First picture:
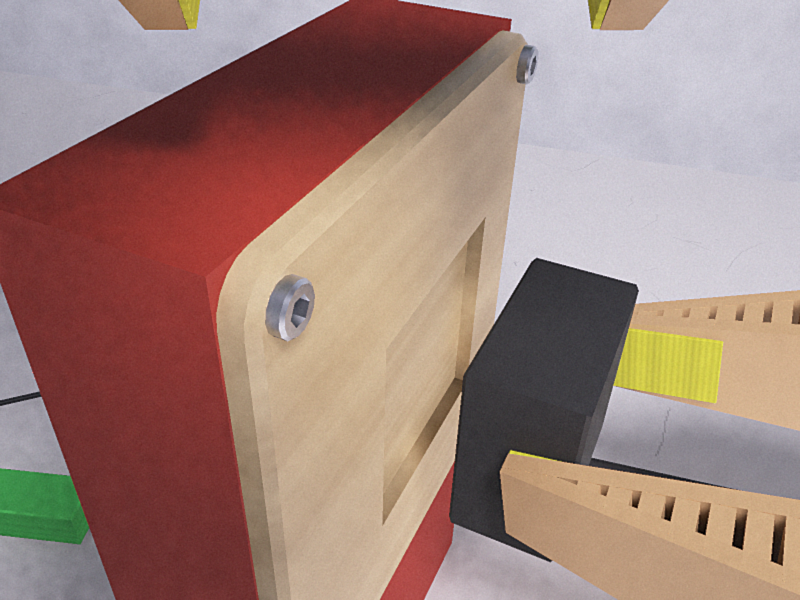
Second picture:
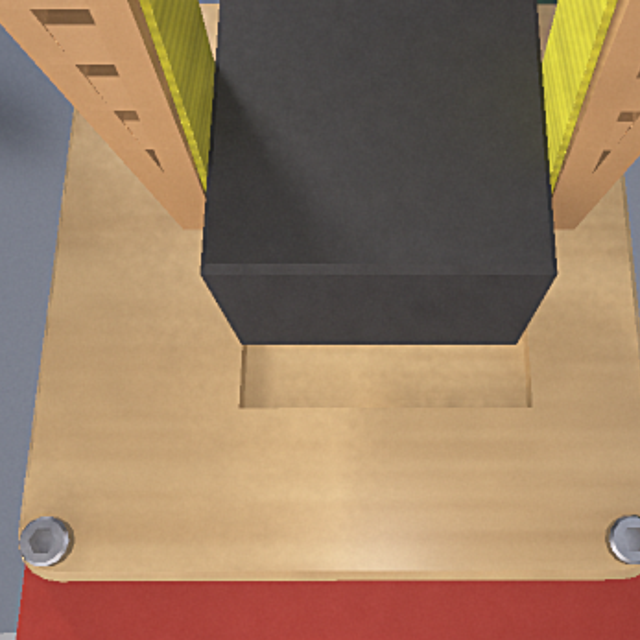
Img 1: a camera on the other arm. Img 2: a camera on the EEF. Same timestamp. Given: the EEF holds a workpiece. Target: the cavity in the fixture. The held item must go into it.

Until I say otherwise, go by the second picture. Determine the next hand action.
It's lined up and straight, so slide it straight in.
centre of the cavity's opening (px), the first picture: [434, 368]
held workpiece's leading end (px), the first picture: [490, 386]
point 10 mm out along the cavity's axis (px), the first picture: [484, 385]
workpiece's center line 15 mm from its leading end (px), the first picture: [570, 413]
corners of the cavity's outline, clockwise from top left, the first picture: [485, 216], [467, 381], [382, 526], [386, 349]
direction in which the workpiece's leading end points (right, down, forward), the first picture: [-0.90, -0.28, 0.33]
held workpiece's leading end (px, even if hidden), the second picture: [379, 225]
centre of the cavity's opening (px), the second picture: [385, 273]
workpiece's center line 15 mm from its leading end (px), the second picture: [379, 149]
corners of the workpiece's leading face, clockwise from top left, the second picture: [259, 118], [497, 119], [509, 341], [248, 341]
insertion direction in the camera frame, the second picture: [-0.01, 0.22, 0.98]
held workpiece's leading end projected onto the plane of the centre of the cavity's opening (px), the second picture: [379, 267]
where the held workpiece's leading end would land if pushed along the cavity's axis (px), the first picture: [433, 367]
